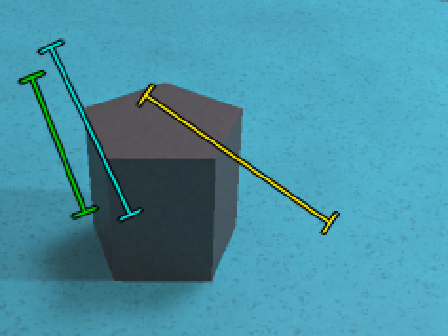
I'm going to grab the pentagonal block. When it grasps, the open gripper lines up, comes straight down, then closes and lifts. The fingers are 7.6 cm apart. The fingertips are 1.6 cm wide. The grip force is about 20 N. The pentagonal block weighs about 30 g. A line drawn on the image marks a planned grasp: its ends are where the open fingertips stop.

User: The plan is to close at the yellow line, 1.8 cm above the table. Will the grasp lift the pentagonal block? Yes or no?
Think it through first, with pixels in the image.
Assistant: Open fingertips: (145, 95) and (329, 223)
Way in: clear.
The fingers overlap it by 1.7 cm from their tips.
They only catch its edge, so the first finger pushes it aside.
Answer: No
